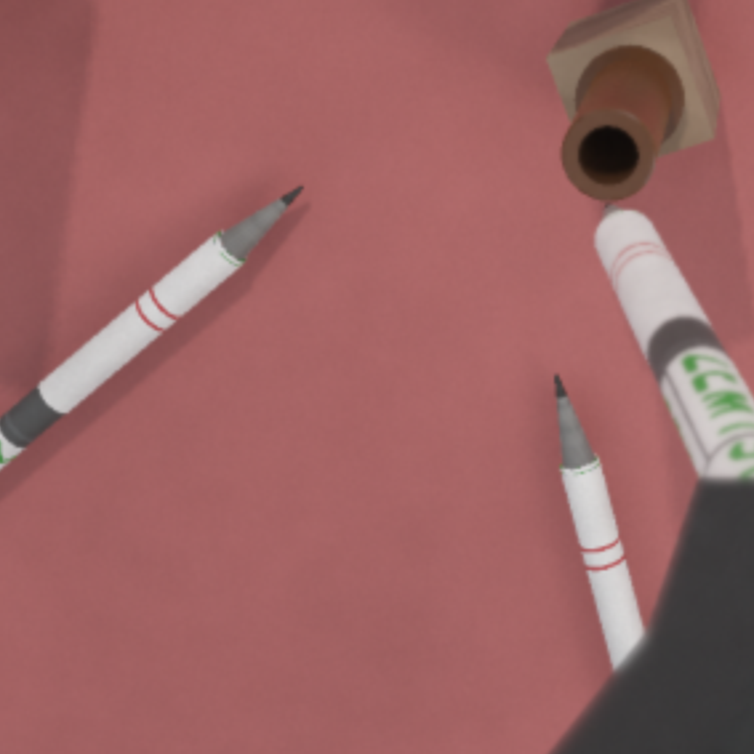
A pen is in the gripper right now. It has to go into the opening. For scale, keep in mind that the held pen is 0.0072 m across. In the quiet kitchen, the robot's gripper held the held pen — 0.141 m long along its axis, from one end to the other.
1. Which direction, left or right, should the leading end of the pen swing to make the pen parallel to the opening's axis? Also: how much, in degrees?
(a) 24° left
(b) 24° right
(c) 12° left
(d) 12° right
d
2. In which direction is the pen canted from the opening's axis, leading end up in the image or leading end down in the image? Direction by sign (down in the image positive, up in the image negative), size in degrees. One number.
0
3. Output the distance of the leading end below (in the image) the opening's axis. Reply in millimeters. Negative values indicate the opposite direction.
+2
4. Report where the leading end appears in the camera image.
[607, 205]
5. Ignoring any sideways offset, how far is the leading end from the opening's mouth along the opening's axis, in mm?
Unclear when looking along the axis: about 7 to 36 mm. A side view would help.
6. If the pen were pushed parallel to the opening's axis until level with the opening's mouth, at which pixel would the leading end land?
[620, 169]
